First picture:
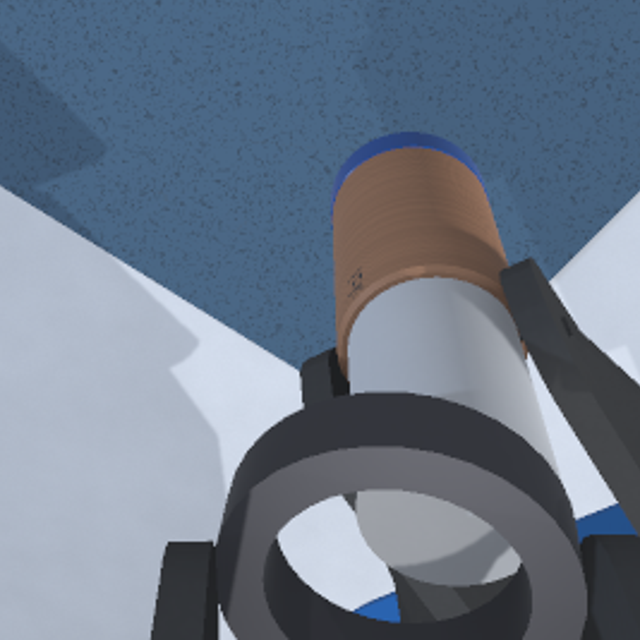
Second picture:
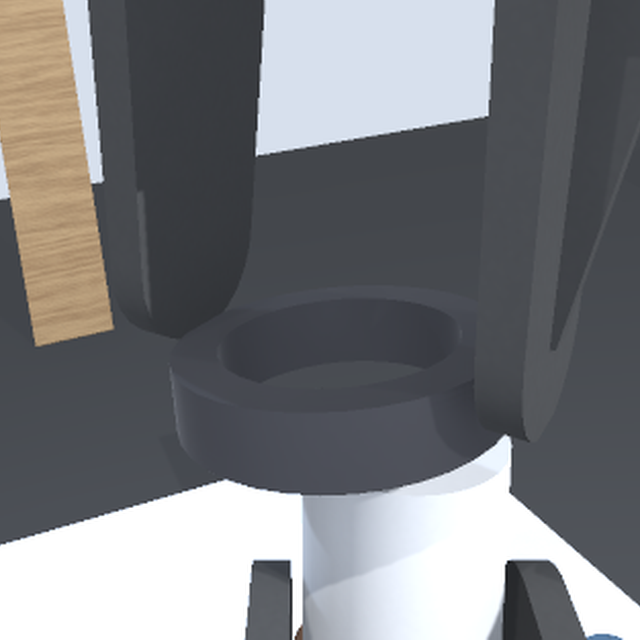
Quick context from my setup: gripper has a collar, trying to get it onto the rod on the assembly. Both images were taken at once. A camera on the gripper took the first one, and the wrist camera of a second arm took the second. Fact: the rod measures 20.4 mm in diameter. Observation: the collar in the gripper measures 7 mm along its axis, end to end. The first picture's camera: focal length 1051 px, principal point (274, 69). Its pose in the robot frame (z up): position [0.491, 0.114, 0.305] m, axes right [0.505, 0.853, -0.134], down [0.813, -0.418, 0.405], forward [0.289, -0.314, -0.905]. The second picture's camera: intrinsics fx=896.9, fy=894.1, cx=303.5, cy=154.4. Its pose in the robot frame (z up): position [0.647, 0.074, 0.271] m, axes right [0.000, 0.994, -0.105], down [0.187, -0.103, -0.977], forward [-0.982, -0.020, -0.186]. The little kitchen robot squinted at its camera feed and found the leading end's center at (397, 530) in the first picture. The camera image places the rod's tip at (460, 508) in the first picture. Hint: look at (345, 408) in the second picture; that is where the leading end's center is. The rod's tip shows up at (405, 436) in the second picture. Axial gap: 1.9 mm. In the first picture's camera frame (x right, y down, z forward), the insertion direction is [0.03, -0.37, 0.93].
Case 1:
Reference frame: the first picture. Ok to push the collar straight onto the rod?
No. Tilt the collar's back end 6 degrees right, pivoting on its leading end. Move the collar 6 mm right. Then guide it straight on.
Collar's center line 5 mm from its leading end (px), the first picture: (396, 572)
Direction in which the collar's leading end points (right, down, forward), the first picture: [0.14, -0.37, 0.92]
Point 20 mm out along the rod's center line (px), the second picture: (410, 242)
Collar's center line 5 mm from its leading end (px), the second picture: (341, 361)
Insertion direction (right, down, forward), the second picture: [0.00, 0.98, 0.21]
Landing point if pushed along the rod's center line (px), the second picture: (345, 425)
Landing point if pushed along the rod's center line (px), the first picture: (396, 515)
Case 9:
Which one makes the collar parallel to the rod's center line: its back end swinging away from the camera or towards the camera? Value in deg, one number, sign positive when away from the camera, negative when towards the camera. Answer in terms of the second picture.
-3
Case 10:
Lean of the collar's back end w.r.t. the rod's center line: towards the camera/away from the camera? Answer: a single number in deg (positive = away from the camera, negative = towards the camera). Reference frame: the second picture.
+3
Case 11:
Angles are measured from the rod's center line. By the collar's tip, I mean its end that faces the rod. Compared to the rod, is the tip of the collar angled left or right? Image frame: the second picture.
Right.
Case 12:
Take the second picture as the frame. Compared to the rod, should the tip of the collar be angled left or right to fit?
Left.
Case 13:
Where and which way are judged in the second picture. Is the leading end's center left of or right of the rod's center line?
Left
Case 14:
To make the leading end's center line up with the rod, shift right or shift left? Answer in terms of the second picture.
Right
